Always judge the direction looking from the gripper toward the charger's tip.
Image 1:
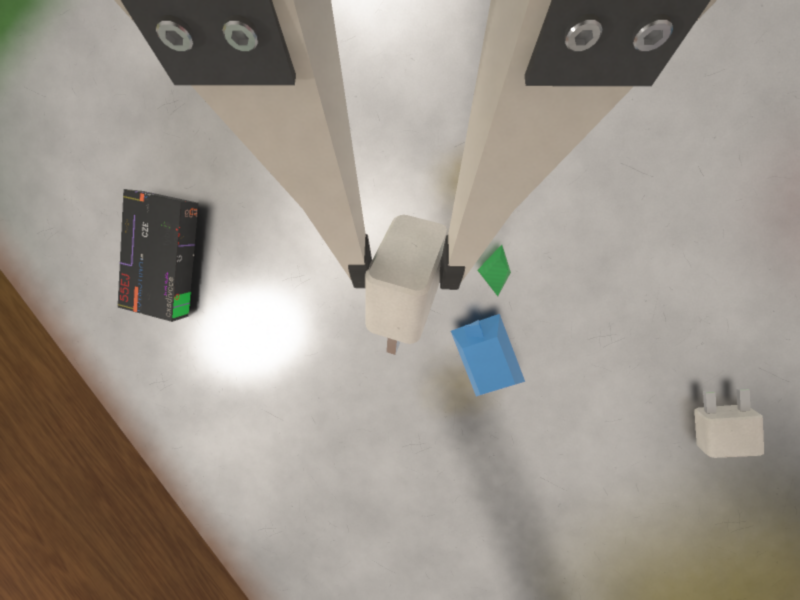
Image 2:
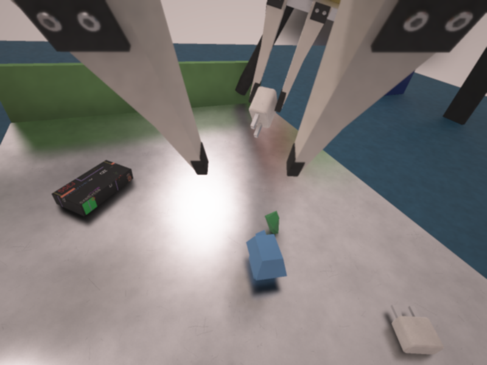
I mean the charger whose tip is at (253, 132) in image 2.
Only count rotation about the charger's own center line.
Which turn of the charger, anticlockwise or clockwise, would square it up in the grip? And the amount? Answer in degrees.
16.6° anticlockwise
